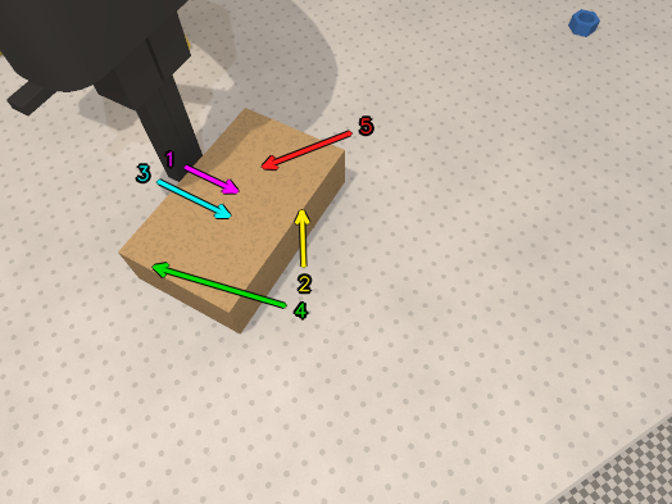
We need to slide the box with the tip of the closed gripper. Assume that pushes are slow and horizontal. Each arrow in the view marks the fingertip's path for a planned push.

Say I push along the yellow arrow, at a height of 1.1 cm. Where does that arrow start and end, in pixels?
From (303, 265) to (301, 212)

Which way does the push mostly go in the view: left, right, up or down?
up

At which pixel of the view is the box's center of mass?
(242, 213)

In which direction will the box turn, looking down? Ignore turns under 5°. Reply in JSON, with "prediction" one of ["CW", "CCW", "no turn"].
{"prediction": "CCW"}
